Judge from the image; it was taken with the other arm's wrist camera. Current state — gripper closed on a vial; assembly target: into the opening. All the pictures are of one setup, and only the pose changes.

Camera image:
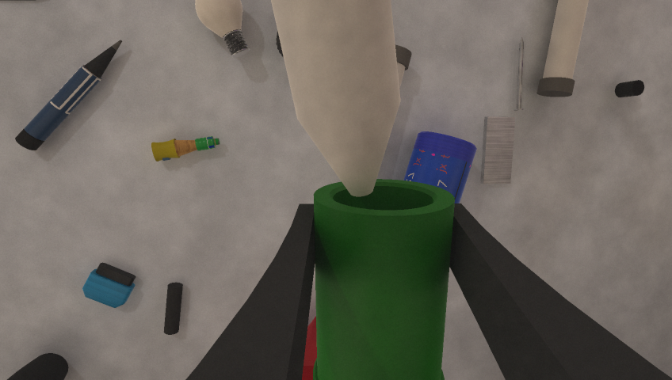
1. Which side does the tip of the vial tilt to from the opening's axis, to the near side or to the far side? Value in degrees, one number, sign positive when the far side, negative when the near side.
12

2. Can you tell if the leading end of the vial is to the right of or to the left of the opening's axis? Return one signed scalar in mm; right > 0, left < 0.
-6.1

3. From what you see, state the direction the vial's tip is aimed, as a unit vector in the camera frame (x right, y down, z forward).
[0.17, 0.89, 0.42]

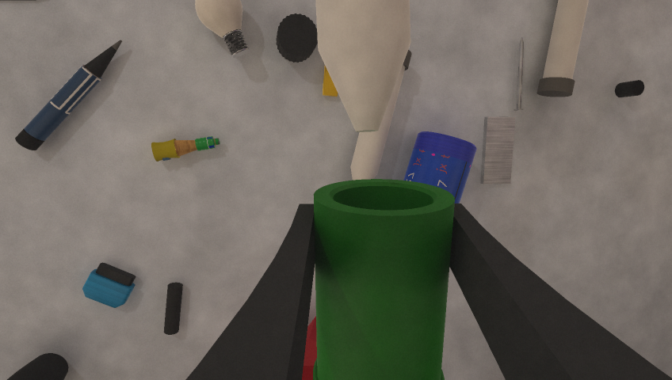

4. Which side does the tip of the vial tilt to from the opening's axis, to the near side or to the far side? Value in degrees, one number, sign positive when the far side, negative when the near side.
-9

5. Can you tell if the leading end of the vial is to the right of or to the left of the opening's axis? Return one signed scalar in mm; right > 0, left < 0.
-5.0

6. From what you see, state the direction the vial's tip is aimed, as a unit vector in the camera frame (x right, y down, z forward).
[0.05, 1.00, 0.08]

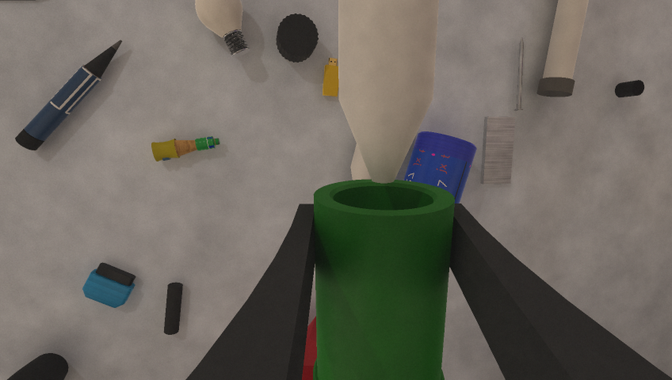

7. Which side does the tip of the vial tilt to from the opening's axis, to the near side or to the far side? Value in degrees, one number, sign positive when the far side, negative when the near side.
0

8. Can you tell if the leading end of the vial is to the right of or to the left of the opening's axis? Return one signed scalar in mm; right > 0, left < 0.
0.0

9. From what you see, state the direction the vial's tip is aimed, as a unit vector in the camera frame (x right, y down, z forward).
[0.00, 0.97, 0.25]

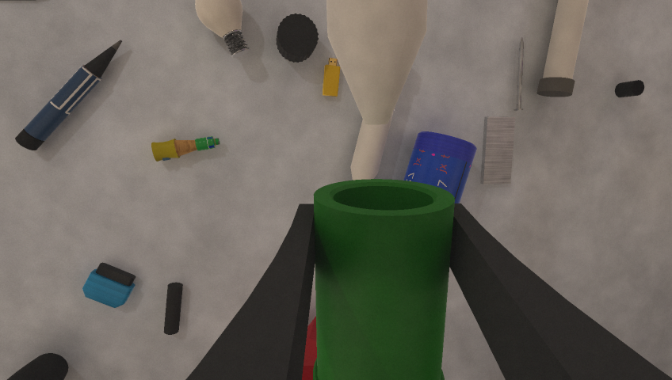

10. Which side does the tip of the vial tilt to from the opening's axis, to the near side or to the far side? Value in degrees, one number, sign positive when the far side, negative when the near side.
1

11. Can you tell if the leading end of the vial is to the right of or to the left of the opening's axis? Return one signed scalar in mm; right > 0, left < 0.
-2.3

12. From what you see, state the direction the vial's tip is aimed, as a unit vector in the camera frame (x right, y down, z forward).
[0.03, 0.96, 0.26]

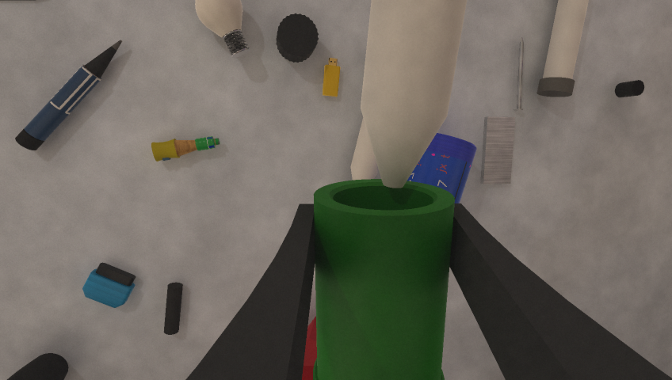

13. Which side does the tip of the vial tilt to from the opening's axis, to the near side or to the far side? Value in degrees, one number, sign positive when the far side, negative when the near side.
2

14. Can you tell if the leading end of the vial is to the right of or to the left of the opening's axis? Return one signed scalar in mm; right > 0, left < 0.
3.2

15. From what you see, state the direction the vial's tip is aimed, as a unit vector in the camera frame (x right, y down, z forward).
[-0.08, 0.95, 0.30]

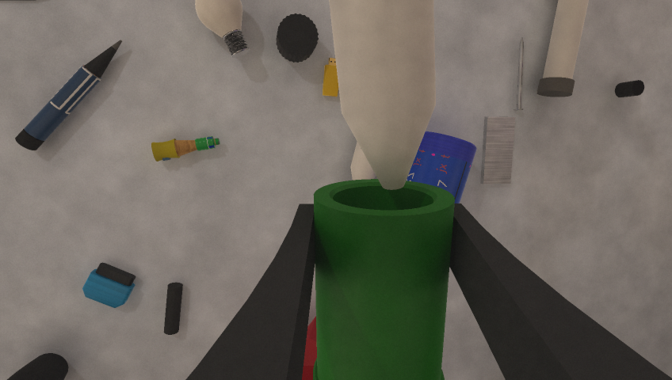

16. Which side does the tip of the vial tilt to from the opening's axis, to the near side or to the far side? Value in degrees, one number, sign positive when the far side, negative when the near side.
7

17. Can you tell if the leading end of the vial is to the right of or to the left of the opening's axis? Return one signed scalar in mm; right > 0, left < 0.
3.1

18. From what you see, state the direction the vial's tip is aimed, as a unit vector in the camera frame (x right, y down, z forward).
[0.12, 0.93, 0.35]

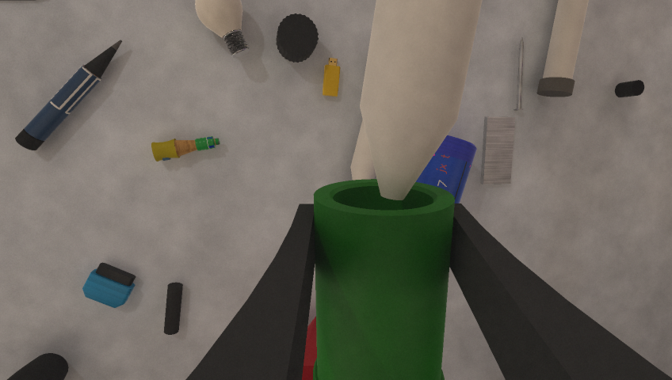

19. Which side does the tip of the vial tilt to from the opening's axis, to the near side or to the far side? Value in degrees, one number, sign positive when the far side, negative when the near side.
-4

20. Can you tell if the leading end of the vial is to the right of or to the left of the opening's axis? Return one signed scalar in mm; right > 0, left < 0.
2.8

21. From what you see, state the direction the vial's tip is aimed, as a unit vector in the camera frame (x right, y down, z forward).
[-0.15, 0.97, 0.19]

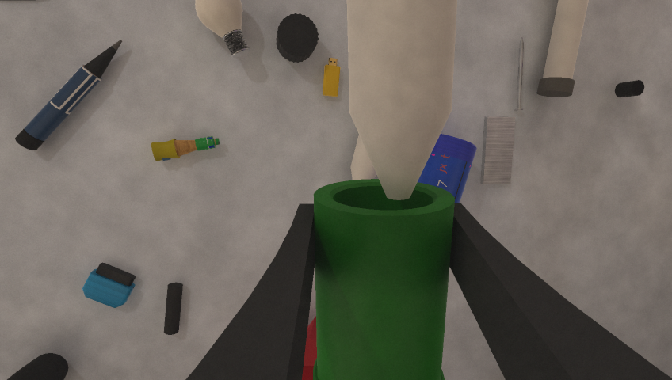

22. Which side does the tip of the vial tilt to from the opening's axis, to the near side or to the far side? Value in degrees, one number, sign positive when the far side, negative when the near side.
2

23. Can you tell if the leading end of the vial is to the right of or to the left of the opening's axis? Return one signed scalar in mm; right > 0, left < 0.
4.6

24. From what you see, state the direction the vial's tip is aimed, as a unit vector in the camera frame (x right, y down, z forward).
[0.04, 0.96, 0.28]
